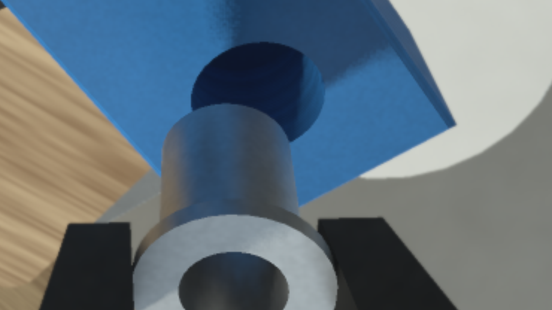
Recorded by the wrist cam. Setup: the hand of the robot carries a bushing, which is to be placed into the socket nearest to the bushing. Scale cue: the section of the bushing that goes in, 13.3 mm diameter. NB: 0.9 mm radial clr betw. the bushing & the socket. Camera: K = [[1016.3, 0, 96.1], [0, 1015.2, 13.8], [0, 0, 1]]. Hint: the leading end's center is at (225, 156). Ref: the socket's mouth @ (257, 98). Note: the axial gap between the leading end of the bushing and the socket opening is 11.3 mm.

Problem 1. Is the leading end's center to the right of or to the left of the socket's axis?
left
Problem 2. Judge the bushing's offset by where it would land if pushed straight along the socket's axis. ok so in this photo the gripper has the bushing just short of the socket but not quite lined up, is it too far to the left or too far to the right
too far to the left
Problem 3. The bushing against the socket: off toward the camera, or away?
toward the camera
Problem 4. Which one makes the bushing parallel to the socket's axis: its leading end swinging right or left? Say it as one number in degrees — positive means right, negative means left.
-4
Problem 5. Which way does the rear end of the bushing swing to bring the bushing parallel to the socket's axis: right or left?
right
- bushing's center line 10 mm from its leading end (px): (229, 221)
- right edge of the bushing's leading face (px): (290, 147)
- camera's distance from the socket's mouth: 11.7 cm
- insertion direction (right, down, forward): [0.00, -0.51, 0.86]
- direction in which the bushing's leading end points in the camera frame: [0.07, -0.51, 0.86]
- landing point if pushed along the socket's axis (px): (215, 93)
